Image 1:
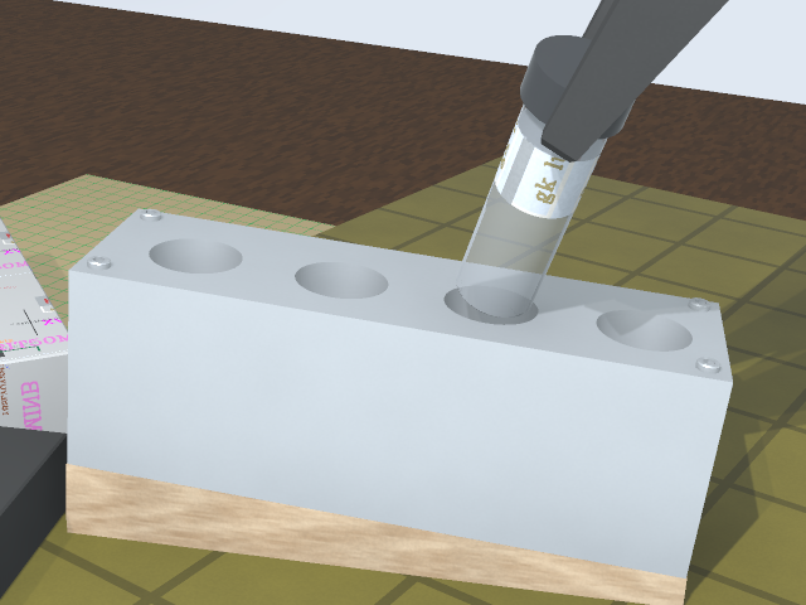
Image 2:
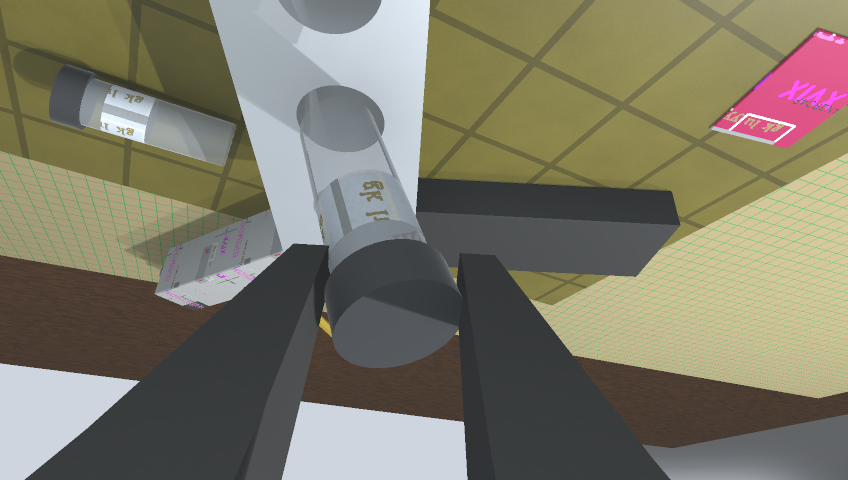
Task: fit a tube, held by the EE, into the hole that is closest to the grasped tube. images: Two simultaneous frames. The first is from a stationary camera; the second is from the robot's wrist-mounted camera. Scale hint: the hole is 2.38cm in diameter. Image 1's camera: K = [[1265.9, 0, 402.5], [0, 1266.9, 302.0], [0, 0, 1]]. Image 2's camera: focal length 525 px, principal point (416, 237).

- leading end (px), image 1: (493, 291)
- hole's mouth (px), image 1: (491, 304)
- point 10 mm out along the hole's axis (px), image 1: (496, 267)
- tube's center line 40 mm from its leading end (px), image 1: (546, 167)
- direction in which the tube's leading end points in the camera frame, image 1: [-0.25, 0.70, 0.66]
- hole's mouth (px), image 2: (340, 121)
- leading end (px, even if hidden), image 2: (337, 129)
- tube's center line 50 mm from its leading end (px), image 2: (379, 259)
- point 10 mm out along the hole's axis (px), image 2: (336, 147)
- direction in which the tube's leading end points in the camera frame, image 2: [-0.27, -0.66, 0.70]
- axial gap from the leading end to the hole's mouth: 3.4 mm
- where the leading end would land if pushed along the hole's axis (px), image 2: (339, 120)
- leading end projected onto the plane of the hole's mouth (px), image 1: (491, 304)

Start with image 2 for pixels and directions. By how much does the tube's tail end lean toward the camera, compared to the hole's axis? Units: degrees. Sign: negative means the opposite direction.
15.5

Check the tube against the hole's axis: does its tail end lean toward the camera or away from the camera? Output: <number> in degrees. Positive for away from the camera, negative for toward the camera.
-15.5

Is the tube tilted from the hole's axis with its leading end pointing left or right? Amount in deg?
left, 14.6°

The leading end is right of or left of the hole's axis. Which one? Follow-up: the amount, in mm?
left, 0.4 mm

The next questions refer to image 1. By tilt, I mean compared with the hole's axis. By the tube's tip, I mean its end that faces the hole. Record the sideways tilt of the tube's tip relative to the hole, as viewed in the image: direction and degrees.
Left, 10.9°

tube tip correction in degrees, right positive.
10.9
